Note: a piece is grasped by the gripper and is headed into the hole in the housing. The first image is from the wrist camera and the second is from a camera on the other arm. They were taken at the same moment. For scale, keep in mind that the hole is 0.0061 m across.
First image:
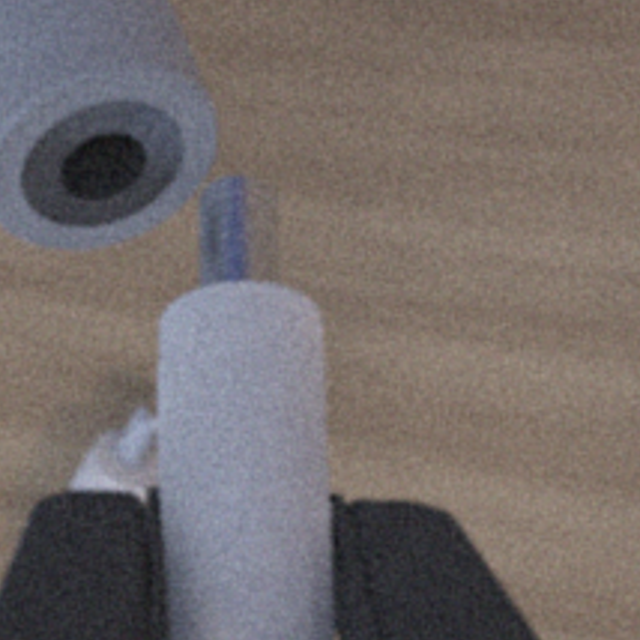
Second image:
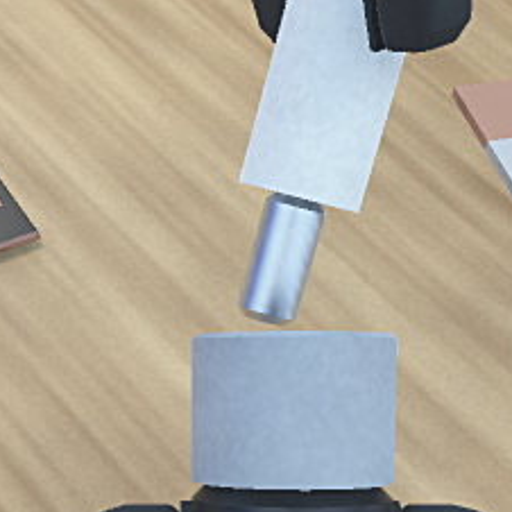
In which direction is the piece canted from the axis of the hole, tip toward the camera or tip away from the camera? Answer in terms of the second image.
away
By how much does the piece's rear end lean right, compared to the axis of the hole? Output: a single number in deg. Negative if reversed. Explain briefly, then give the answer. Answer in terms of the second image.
Tip at [263, 320]
20 mm back along its center line: [328, 91]
If it were straight, that would be at [266, 89]
The difference has a component of 61.2 px right
At about 11.68 px/mm, that's 61.2 / 11.68 = 5.2 mm
Its rear end leans asin(5.2 / 20) = 15° that way, so its tip points left
Answer: 15
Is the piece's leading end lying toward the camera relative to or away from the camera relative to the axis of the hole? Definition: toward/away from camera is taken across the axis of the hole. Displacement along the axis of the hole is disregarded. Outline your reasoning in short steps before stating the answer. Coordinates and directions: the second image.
The second image: tip at [263, 320], hole at [293, 334]
The first image: tip at [237, 190], hole at [102, 166]
Let g be the gap along the axis, d the offset away from the second image's camera, and s the offset to the right in the second image
s ≈ -2.5 mm
In the second image it looks 1.3 mm out along the axis: 1.0 g - 0.03 d = 1.3
In the first image it looks 8.2 mm across the axis (right is positive): 0.67 d - 0.75 s = 8.2
Solving: g = 1.6 mm, d = 9.4 mm
Answer: away
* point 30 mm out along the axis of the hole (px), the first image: [230, 526]
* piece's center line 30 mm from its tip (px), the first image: [245, 589]
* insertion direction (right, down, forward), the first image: [-0.22, -0.83, 0.52]
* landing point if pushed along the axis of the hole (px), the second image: [263, 338]
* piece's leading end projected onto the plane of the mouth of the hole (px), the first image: [231, 174]
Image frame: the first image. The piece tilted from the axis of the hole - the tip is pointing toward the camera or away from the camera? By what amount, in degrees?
toward, 3°
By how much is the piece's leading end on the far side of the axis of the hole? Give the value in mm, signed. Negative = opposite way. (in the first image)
5.7
